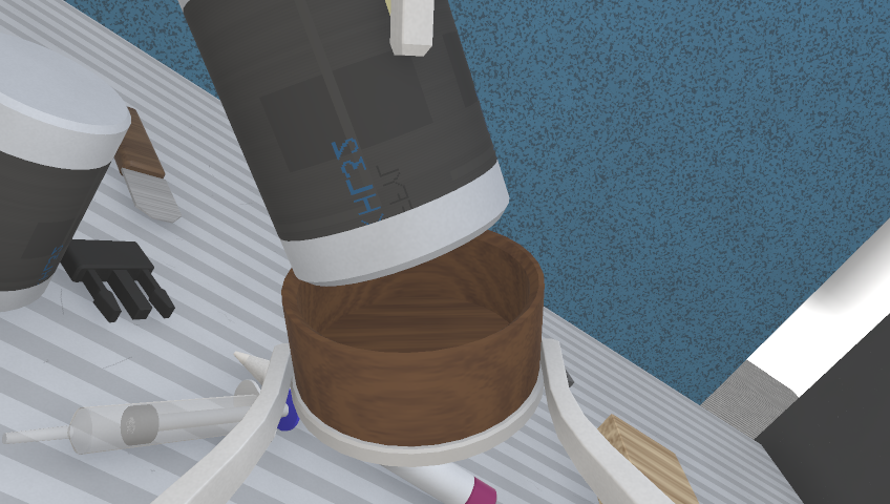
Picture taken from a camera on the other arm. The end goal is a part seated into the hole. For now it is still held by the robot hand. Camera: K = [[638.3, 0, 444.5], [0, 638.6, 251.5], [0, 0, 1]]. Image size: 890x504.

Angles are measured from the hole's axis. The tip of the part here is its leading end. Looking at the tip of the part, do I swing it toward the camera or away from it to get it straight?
Away

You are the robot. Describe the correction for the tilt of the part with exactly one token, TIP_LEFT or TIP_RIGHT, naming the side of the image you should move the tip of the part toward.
TIP_LEFT

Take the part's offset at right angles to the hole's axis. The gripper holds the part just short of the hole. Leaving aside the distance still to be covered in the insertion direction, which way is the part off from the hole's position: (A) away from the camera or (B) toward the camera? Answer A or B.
A

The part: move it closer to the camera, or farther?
Closer

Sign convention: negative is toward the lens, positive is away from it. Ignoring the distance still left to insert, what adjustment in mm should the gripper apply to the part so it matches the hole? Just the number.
-2.6

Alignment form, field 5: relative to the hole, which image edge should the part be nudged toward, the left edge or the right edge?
Right edge

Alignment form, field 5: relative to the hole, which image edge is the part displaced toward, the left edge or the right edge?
Left edge

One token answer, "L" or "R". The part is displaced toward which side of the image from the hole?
L
